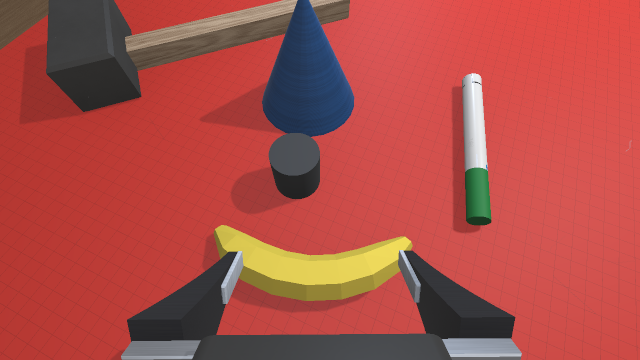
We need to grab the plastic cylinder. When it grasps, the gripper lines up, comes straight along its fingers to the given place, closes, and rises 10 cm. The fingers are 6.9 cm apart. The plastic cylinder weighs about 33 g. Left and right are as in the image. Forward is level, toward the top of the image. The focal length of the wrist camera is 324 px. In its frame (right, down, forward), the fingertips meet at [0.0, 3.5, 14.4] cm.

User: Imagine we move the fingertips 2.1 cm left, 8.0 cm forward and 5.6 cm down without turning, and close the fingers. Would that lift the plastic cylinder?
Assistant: Yes

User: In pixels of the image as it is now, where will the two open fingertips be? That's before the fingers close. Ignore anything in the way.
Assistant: [243, 168] and [339, 167]

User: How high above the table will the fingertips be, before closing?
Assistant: 2.5 cm
